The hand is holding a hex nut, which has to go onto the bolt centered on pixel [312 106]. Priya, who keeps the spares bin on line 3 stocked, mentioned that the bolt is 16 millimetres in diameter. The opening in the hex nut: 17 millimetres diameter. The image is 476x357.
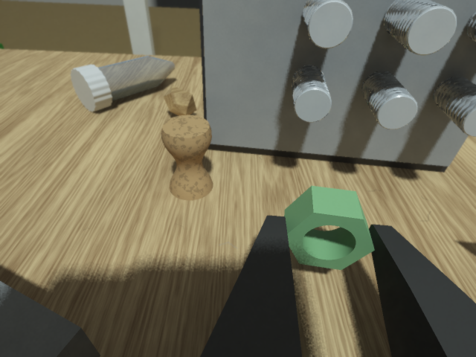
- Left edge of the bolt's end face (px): (295, 110)
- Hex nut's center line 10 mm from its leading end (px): (327, 235)
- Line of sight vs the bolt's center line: 26 deg
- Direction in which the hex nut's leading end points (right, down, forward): [0.15, -0.60, 0.79]
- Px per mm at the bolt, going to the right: 2.5
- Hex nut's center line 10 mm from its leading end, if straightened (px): (328, 236)
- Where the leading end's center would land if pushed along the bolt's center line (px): (315, 154)

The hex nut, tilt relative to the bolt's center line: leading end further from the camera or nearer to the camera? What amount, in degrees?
2 deg further

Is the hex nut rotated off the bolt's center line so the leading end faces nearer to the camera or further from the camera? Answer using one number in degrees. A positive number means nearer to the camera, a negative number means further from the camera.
-2

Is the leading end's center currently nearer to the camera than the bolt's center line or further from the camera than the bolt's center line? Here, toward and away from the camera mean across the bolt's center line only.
Further

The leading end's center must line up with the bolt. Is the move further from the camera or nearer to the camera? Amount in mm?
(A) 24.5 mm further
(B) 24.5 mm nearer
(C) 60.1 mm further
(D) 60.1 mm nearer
B

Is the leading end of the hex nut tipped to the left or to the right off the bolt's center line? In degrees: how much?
2 deg right

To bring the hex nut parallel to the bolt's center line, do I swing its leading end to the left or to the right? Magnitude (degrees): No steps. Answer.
2 deg left
